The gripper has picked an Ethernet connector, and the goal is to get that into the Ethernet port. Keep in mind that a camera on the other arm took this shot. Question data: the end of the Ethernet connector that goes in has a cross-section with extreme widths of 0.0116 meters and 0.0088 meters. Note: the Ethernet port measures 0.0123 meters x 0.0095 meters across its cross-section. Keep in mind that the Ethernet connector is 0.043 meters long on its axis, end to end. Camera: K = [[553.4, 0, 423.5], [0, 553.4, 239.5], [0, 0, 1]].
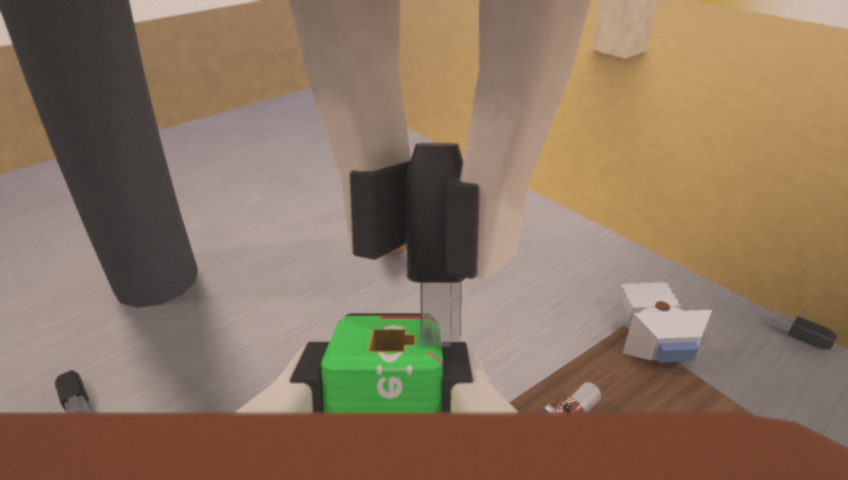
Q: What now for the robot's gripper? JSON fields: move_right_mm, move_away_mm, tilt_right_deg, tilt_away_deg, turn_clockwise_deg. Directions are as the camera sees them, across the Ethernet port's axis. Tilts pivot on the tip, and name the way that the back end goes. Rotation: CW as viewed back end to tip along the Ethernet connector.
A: {"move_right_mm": -10.8, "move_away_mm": -1.4, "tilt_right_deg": 0, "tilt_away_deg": 0, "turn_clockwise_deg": -2}
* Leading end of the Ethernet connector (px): (436, 336)
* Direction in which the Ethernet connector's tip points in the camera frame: [0.00, 0.98, 0.22]
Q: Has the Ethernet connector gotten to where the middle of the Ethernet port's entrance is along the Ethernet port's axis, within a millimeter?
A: Yes
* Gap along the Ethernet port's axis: 0 mm
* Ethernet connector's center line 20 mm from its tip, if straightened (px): (436, 251)
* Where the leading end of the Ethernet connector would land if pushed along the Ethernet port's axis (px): (436, 337)
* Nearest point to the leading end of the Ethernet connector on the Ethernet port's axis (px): (388, 339)
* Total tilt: 0°
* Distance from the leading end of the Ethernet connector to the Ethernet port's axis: 11 mm
